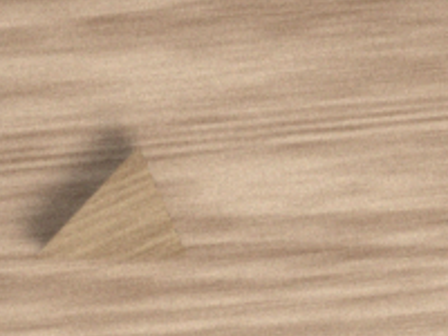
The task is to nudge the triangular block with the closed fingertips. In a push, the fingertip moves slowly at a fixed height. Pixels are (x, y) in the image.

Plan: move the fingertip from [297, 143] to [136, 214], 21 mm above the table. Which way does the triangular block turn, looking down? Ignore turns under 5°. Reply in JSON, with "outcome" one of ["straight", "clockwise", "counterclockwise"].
{"outcome": "straight"}
